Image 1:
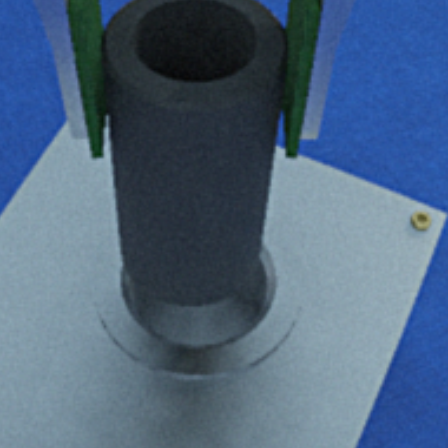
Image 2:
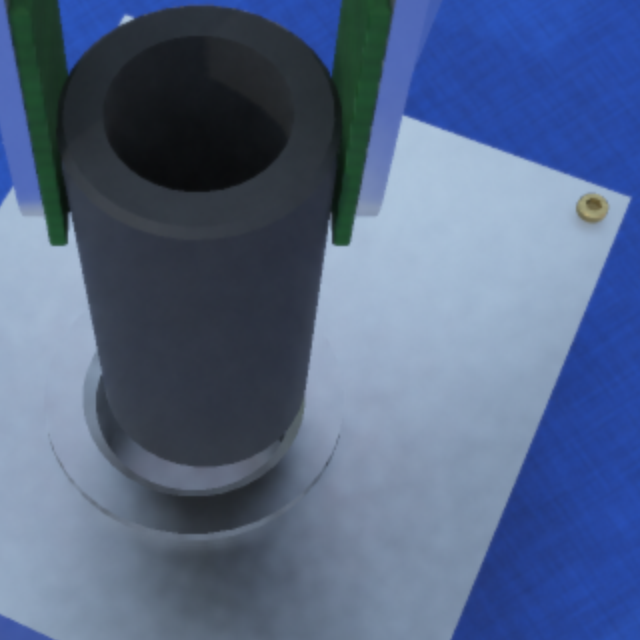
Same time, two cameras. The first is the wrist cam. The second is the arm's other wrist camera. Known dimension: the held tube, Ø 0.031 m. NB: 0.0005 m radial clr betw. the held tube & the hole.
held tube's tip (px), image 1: (190, 245)
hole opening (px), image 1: (198, 278)
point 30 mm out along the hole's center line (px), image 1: (200, 203)
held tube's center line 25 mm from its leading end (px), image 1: (192, 174)
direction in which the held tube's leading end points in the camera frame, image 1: [-0.02, 0.48, 0.88]
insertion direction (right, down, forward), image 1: [-0.01, 0.45, 0.89]
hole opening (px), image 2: (193, 394)
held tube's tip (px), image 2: (205, 373)
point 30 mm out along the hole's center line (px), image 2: (191, 293)
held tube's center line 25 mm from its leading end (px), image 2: (203, 288)
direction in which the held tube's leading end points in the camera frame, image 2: [0.02, 0.38, 0.93]
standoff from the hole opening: 10.7 mm
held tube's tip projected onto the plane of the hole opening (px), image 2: (205, 406)
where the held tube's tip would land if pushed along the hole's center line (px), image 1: (190, 269)
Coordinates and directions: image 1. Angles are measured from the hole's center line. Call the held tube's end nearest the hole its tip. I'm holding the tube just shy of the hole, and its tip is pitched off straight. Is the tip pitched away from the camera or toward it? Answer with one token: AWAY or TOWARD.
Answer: TOWARD
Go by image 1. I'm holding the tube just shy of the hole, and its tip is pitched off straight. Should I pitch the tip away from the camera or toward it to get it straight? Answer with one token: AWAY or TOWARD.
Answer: AWAY
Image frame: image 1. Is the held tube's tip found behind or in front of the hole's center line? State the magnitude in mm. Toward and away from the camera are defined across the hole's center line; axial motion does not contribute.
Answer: behind, 2.1 mm
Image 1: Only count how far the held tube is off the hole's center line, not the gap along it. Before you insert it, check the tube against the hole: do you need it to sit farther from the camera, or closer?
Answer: Closer
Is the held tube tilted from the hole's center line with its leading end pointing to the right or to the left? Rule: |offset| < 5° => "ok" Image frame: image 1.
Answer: ok
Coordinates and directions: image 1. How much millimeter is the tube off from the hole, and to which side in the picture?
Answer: 1.9 mm to the left
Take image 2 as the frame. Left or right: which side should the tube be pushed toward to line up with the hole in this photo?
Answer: left
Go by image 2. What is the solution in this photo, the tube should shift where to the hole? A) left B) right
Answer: A
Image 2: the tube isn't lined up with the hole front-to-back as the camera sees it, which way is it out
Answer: forward, toward the camera
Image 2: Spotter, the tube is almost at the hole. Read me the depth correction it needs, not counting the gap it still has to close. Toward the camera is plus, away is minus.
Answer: -2.2 mm
